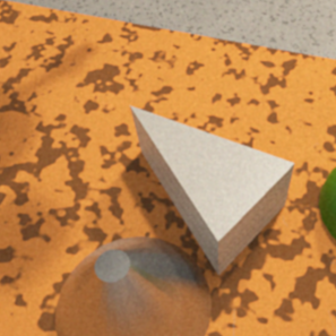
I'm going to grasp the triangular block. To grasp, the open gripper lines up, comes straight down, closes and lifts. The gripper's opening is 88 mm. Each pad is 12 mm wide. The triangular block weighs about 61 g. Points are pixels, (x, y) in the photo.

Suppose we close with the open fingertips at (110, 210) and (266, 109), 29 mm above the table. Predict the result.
It's held firmly, and lifts cleanly.
